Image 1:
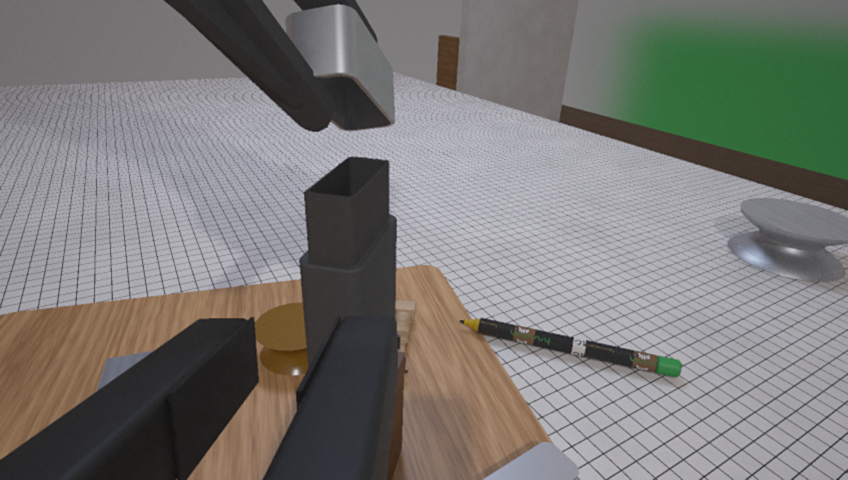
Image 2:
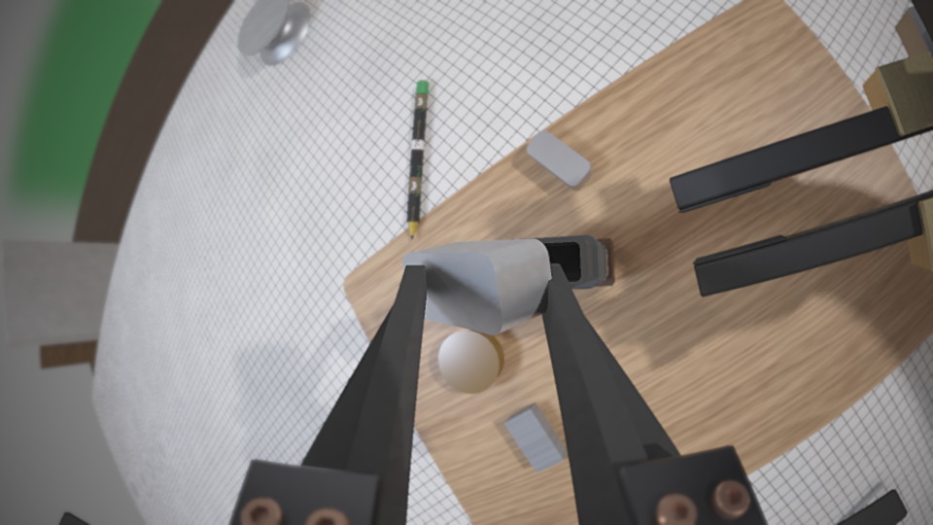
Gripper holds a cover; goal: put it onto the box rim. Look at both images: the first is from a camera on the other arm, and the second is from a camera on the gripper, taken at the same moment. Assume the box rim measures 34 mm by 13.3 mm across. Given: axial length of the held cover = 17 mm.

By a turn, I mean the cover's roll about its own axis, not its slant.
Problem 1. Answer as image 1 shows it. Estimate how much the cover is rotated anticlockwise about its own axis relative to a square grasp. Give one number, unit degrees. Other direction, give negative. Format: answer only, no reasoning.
-14.6
